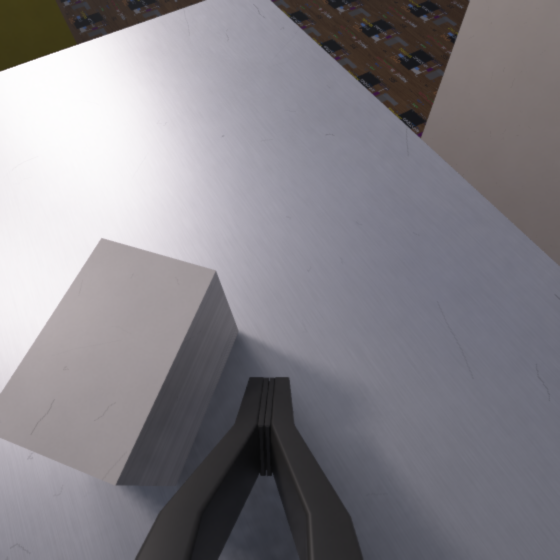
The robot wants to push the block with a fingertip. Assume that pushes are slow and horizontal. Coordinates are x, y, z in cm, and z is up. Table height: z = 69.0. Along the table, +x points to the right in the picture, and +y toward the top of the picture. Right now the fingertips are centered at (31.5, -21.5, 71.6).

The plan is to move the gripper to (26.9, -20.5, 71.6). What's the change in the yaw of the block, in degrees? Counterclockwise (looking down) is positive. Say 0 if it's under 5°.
0

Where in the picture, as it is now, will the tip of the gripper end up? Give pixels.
(155, 372)
